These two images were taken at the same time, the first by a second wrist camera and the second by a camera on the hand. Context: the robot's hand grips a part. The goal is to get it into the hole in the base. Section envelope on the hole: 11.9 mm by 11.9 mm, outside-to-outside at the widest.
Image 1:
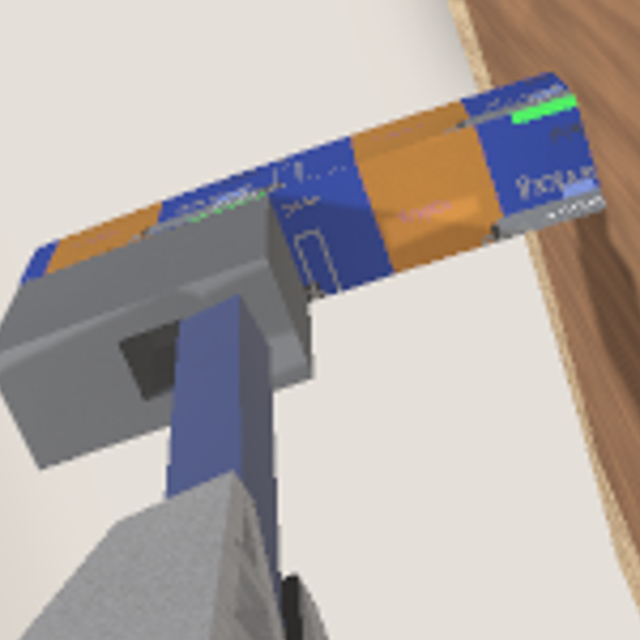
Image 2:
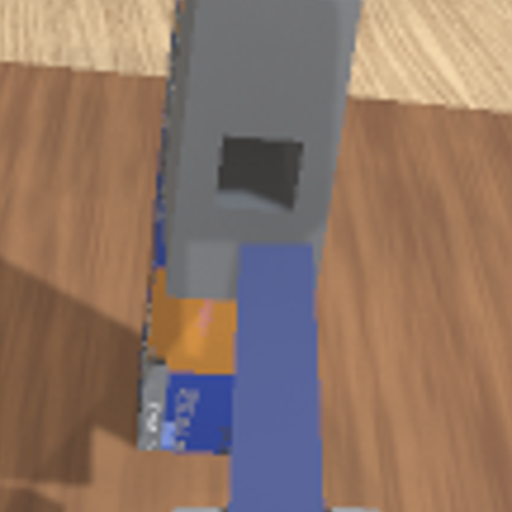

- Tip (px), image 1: (225, 333)
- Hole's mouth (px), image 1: (163, 360)
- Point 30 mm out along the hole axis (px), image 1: (147, 442)
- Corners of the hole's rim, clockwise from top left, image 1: (117, 341), (183, 318), (209, 379), (144, 401)
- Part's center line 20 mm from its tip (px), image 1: (223, 394)
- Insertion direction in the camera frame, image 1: [0.01, -0.54, 0.84]
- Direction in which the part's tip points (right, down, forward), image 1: [-0.02, -0.60, 0.80]
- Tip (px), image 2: (276, 274)
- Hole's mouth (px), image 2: (258, 174)
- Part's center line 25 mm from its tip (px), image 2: (275, 373)
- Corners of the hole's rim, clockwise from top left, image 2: (222, 135), (303, 141), (293, 212), (214, 206)
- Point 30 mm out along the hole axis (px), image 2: (273, 285)
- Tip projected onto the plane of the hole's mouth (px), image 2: (272, 249)
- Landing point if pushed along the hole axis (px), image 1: (226, 317)
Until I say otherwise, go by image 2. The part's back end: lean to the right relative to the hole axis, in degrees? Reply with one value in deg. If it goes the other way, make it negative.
-4
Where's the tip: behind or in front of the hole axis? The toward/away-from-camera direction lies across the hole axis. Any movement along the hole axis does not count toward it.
Behind
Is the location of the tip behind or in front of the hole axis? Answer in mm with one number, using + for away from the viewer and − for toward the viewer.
13
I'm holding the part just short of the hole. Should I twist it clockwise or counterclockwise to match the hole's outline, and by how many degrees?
Clockwise, 6 degrees.
